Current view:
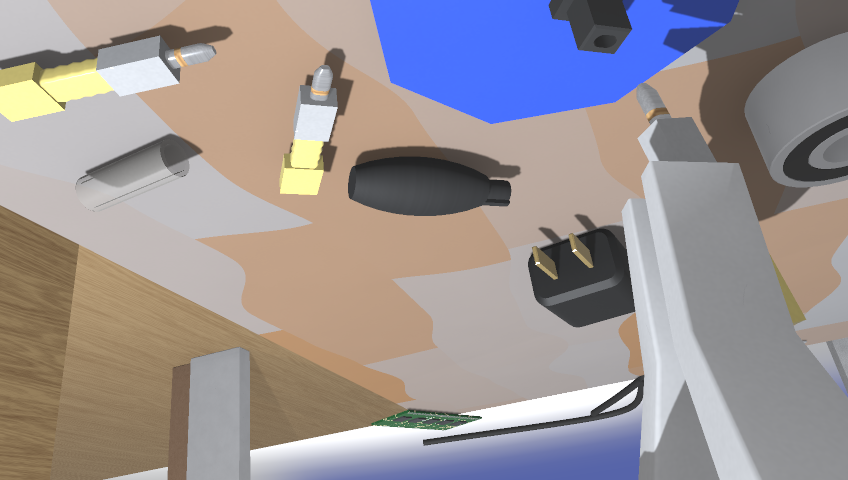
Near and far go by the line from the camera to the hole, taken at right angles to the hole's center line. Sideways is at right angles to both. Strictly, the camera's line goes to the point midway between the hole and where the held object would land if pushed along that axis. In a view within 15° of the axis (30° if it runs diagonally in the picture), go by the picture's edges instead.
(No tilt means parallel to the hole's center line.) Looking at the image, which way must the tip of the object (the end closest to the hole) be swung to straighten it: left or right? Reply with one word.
right
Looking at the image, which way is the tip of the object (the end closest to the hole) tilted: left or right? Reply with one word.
left
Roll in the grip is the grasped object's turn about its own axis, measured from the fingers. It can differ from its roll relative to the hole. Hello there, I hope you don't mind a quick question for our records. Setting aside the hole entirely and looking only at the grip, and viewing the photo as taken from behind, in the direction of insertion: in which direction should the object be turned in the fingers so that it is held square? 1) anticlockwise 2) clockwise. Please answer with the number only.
1
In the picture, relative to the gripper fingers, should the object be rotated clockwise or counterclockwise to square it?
It should be rotated counterclockwise.
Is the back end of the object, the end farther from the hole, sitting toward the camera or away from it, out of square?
Away from it
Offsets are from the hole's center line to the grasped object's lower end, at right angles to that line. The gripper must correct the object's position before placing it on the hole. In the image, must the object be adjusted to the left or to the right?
To the left
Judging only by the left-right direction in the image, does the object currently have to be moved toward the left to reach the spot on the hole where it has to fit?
Yes
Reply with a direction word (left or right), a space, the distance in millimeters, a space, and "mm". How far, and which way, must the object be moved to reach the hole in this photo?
left 3.3 mm
